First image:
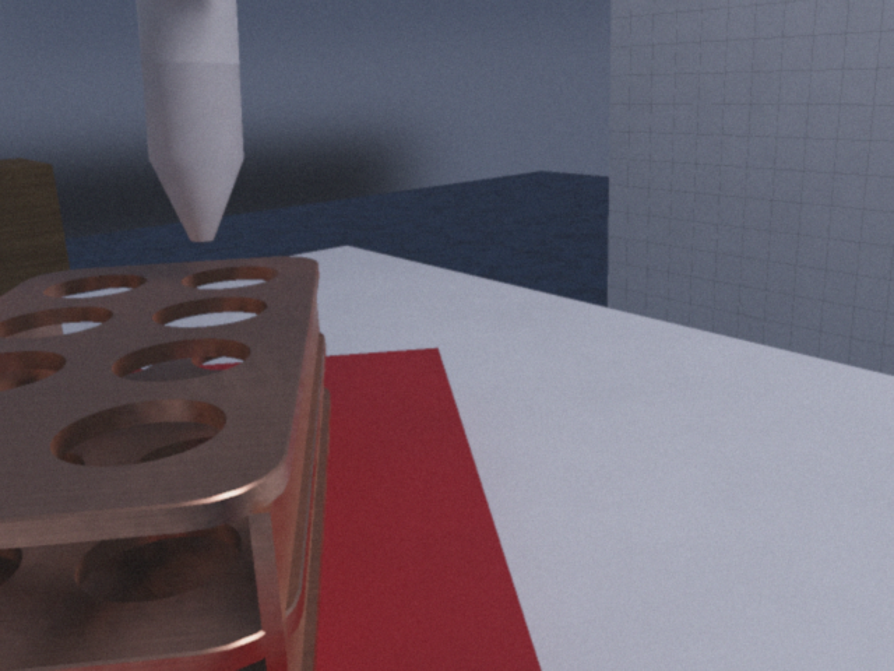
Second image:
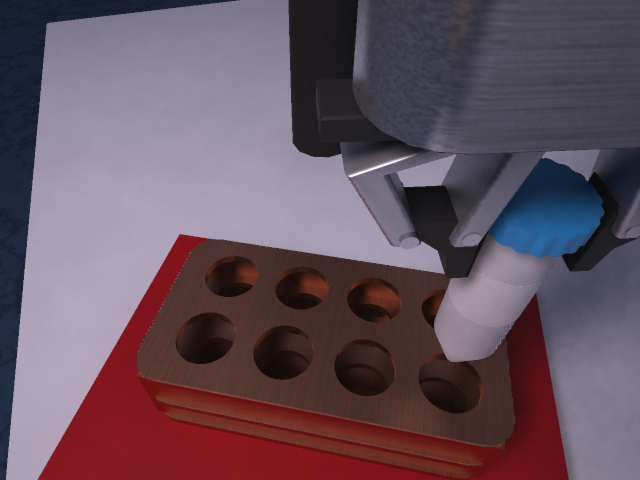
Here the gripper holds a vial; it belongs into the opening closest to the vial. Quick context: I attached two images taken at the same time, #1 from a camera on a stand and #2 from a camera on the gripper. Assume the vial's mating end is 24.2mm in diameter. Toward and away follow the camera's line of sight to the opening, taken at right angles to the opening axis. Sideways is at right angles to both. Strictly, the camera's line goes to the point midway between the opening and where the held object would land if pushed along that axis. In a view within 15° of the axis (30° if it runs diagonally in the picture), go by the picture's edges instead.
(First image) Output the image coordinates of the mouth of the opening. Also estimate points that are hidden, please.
(230, 276)
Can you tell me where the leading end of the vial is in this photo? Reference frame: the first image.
(202, 239)
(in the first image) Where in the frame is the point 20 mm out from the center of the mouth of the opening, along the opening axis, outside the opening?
(222, 205)
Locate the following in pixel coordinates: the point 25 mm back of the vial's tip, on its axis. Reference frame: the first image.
(196, 145)
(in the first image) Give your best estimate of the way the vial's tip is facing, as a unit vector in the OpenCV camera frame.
[-0.02, 0.96, 0.28]
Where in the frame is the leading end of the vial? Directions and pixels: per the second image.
(452, 355)
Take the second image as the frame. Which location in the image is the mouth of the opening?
(450, 382)
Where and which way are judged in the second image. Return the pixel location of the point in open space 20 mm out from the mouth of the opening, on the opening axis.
(461, 358)
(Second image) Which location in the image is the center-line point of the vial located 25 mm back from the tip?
(468, 325)
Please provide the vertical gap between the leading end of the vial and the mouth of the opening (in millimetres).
11.1 mm
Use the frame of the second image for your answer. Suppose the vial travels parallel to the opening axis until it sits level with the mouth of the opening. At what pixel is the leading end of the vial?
(446, 368)
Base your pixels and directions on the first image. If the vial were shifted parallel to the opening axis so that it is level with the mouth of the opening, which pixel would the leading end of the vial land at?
(207, 279)
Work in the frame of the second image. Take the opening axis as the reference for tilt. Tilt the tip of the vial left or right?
Right
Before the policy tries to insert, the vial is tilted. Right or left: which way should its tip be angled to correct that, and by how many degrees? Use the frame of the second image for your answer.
Right, 2 degrees
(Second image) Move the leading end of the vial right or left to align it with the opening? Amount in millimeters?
right, 3.6 mm
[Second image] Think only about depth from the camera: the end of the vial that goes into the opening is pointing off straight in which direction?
Away from the camera
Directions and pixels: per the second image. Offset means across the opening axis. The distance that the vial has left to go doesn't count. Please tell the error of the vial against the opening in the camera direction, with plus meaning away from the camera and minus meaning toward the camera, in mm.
+5.2 mm
